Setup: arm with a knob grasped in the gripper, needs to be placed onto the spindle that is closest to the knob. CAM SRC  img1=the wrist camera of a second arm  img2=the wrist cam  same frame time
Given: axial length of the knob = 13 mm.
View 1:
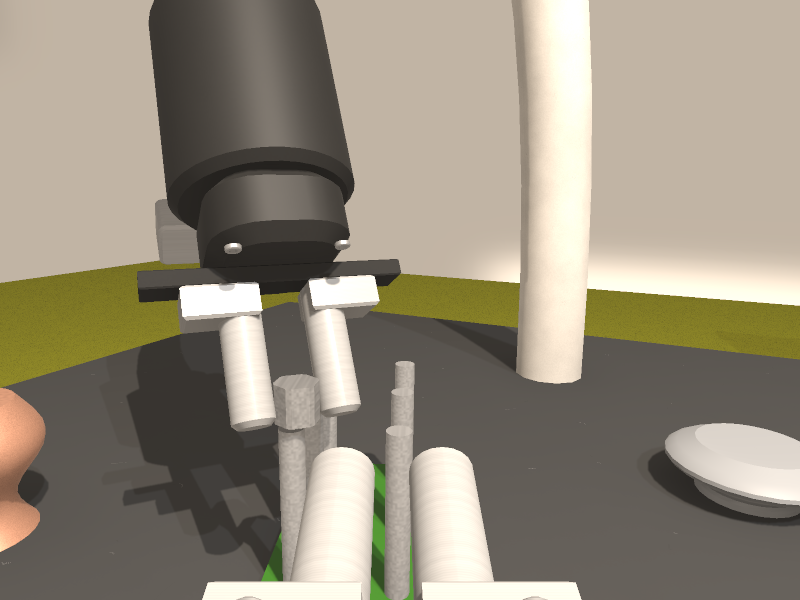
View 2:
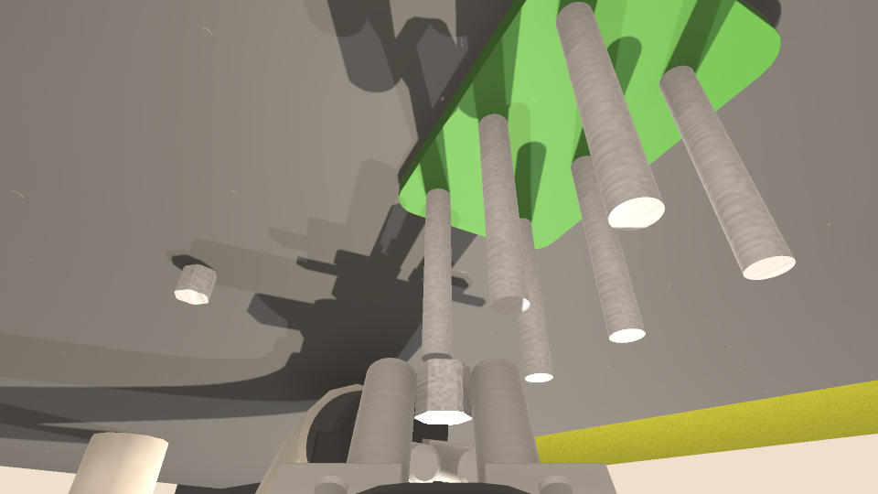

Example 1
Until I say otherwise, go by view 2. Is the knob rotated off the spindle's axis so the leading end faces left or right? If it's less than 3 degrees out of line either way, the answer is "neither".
neither
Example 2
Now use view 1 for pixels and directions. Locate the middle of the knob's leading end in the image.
[297, 421]
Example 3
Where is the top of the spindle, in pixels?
[291, 427]
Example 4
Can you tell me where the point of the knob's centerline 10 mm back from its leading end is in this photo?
[296, 391]
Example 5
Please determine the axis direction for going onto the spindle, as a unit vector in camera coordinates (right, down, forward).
[-0.01, 0.98, 0.21]
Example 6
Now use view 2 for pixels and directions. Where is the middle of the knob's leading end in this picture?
[443, 367]
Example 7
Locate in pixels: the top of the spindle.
[436, 358]
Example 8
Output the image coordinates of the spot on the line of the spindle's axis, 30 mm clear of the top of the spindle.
[435, 481]
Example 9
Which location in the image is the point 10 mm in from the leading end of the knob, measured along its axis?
[443, 405]
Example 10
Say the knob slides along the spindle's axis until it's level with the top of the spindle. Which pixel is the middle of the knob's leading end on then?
[443, 359]
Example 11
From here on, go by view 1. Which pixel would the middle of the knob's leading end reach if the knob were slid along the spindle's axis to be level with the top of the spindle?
[297, 427]
